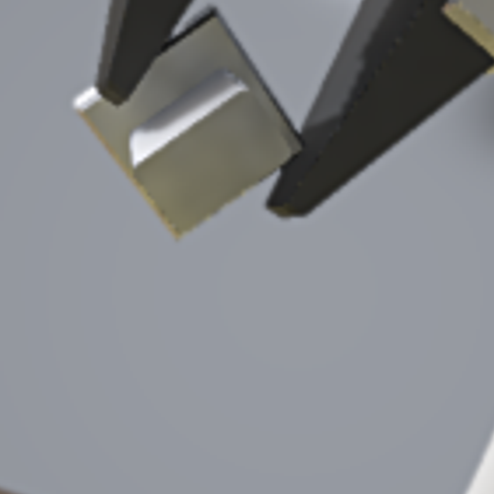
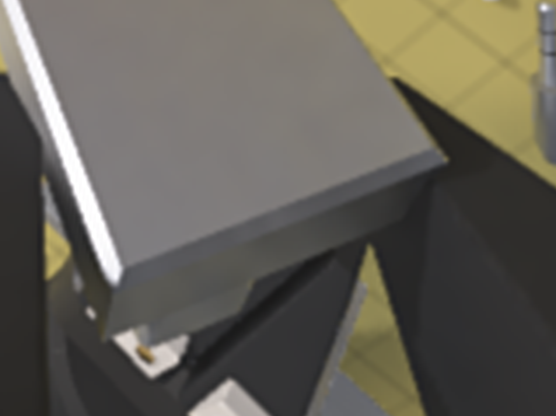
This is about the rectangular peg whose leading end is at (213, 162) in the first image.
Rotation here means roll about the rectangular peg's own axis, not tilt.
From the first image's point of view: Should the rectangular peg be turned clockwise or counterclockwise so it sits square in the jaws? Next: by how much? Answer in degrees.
Counterclockwise, 20°

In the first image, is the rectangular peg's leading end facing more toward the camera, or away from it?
Toward

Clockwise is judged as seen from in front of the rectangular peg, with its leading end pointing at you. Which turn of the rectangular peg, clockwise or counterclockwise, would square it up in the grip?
Counterclockwise
